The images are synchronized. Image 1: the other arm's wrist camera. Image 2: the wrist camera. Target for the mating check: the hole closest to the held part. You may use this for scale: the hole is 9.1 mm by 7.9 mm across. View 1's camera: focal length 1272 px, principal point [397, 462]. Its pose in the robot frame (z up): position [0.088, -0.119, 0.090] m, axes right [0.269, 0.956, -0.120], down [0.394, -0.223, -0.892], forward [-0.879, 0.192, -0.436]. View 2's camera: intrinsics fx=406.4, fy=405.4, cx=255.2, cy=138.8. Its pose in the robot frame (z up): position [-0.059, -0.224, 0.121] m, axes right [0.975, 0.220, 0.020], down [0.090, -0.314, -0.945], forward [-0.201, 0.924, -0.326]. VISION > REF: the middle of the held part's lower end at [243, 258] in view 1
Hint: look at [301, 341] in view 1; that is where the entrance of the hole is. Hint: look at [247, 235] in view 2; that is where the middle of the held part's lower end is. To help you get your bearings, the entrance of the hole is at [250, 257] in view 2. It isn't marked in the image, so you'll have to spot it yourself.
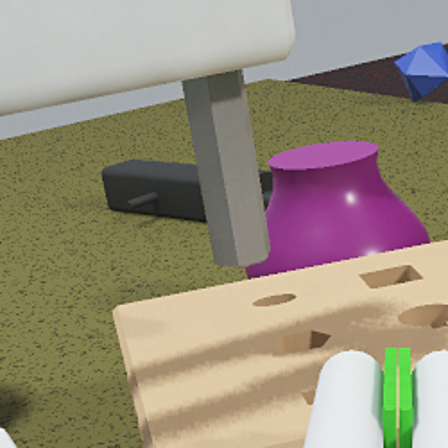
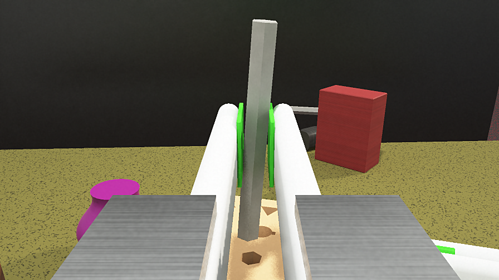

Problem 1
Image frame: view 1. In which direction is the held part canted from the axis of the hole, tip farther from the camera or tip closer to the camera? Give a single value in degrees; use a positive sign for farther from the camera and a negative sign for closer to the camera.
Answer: 3
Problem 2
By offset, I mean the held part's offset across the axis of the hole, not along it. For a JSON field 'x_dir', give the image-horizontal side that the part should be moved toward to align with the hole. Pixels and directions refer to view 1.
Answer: right
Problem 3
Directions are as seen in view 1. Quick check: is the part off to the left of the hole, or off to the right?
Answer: It's off to the left.
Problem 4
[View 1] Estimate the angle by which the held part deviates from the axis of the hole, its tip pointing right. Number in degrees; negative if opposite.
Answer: -1
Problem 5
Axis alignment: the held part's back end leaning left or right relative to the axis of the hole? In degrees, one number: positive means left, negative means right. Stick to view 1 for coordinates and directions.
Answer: -1
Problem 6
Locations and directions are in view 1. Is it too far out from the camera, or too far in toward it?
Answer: Too far in toward the camera, 1 mm.
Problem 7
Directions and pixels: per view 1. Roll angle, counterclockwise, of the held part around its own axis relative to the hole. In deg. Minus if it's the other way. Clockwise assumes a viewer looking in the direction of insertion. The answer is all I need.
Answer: 13
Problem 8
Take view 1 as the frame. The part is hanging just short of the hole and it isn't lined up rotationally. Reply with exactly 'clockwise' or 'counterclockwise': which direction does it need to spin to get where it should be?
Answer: clockwise
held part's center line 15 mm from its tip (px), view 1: [225, 154]
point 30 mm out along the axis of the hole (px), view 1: [268, 137]
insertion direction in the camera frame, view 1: [0.12, 0.89, 0.44]
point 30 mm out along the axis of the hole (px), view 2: [252, 188]
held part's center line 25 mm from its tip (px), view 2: [252, 173]
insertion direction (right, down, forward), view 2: [-0.02, 0.95, 0.33]
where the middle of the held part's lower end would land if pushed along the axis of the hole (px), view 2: [247, 267]
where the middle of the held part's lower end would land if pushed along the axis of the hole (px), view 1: [259, 350]
